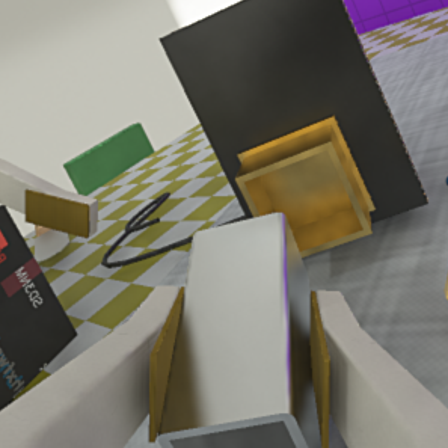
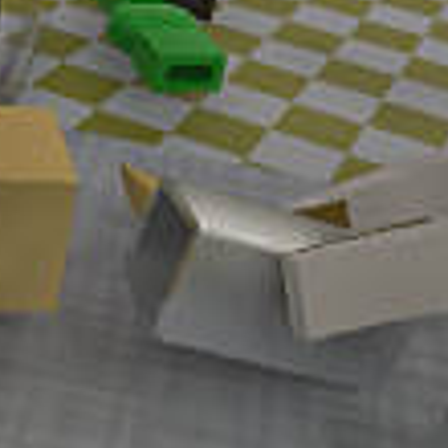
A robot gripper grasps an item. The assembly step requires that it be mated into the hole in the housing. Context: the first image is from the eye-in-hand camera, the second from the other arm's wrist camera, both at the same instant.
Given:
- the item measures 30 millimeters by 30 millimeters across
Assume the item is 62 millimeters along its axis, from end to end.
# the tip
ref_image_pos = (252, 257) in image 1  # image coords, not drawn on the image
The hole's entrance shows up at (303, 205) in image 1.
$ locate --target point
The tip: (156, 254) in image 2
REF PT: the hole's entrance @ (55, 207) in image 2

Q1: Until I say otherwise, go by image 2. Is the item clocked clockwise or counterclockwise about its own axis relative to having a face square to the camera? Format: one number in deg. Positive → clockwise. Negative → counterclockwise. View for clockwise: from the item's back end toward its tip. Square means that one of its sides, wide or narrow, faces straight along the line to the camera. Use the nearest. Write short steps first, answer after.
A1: Across its tip, its midline runs from (132, 308) to (181, 198)
Square to the camera, that would run from (140, 316) to (172, 192)
So it's rolled about 21° counterclockwise
Answer: -21
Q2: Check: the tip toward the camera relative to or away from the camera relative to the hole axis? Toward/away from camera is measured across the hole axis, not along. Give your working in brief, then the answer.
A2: Image 2: tip at (156, 254), hole at (55, 207)
Image 1: tip at (252, 257), hole at (303, 205)
Let g be the gap along the axis, d the offset away from image 2's camera, and s the offset downward in image 2
s ≈ 10.4 mm
In image 2 it looks 24.1 mm out along the axis: 0.98 g - 0.2 d = 24.1
In image 1 it looks -14.3 mm across the axis (right is positive): 1.0 d - 0.06 s = -14.3
Solving: g = 21.8 mm, d = -13.7 mm
Answer: Toward
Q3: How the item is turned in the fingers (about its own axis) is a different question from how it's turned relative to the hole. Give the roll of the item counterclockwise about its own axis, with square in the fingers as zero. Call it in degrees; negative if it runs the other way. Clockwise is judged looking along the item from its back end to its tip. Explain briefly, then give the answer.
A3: Across its tip, its midline runs from (132, 308) to (181, 198)
Square in the fingers, that would run from (139, 315) to (174, 192)
So it's rolled about 18° counterclockwise
Answer: 18
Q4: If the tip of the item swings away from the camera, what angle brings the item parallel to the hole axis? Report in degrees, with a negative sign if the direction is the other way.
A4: 8
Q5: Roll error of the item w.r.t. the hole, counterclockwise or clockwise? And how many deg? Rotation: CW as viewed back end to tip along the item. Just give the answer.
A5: Clockwise, 8°
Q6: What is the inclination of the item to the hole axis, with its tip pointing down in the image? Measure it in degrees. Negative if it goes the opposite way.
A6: -13
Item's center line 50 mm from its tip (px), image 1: (246, 412)
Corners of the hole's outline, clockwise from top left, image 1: (243, 182), (327, 149), (363, 229), (280, 258)
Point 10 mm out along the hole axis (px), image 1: (301, 219)
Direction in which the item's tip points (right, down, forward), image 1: [0.03, -0.45, 0.89]
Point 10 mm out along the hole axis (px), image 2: (95, 209)
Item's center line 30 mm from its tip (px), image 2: (266, 283)
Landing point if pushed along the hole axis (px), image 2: (65, 252)
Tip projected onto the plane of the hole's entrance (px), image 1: (260, 225)
